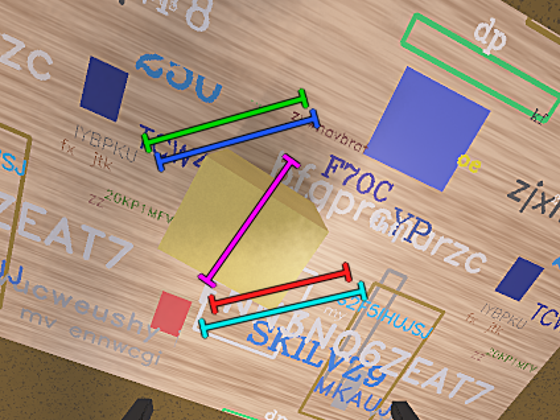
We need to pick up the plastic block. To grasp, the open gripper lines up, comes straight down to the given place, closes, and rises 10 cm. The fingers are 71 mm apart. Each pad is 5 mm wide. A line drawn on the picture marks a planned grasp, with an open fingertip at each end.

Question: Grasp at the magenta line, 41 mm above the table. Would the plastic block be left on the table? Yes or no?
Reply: No
